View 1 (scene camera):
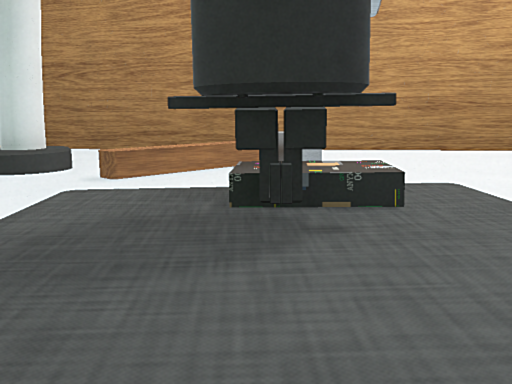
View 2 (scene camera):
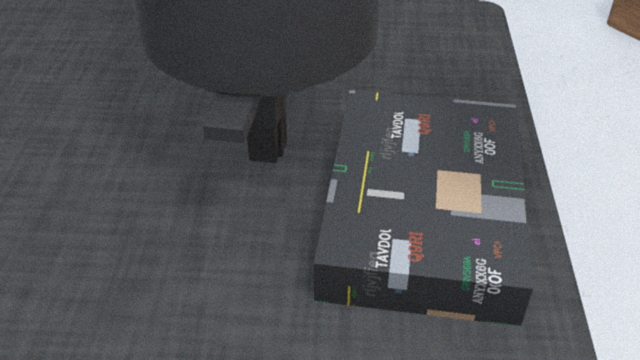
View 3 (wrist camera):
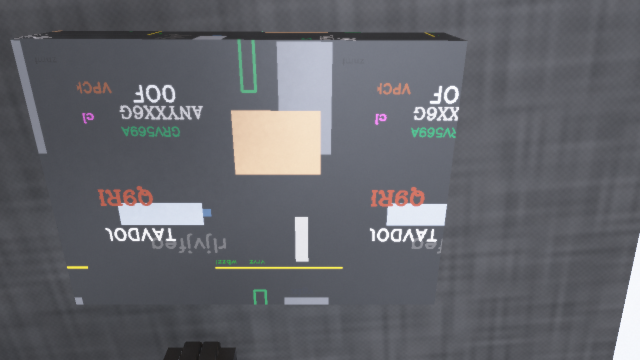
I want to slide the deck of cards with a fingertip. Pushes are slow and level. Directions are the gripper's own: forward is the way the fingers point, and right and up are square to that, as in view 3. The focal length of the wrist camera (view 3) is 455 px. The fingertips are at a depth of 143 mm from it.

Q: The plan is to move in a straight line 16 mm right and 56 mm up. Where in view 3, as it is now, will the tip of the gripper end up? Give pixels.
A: (247, 195)

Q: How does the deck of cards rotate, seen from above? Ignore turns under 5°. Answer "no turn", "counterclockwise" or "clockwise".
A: no turn
